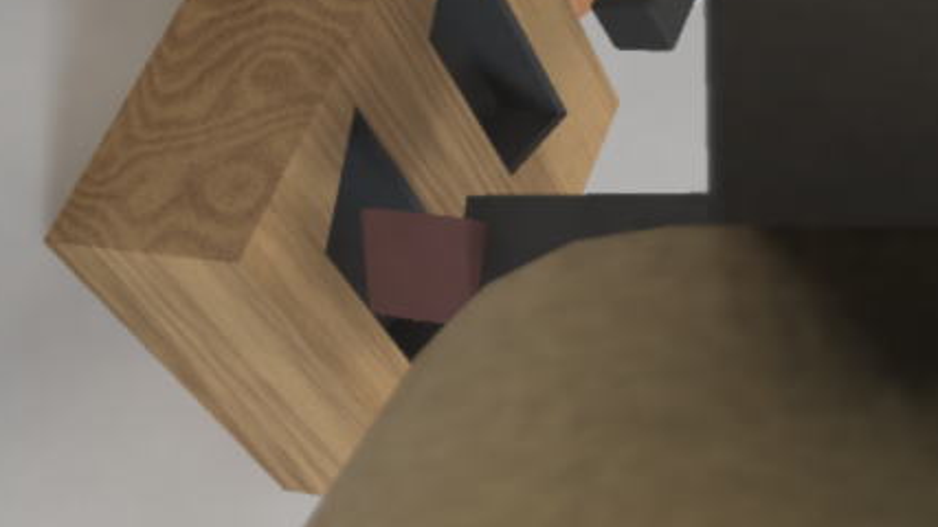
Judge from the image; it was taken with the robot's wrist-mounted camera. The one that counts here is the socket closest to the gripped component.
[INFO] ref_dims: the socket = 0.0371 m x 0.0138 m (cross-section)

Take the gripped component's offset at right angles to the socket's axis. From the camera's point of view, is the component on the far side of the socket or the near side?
The near side
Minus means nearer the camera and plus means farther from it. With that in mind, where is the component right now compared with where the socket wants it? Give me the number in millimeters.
-10 mm
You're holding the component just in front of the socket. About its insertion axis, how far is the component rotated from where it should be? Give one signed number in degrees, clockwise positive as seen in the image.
-28°
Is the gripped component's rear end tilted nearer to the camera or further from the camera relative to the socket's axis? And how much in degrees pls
0 deg
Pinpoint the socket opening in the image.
(401, 263)
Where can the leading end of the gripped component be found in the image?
(432, 273)
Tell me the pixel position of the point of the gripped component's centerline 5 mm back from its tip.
(472, 277)
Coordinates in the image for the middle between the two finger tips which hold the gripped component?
(869, 296)
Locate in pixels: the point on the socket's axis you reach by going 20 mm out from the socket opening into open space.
(557, 280)
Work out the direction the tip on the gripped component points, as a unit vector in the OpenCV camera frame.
[-0.94, -0.09, 0.33]
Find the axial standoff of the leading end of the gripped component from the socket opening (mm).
10 mm
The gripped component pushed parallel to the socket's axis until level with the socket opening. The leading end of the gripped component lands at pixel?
(352, 264)
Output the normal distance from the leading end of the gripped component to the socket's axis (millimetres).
10 mm
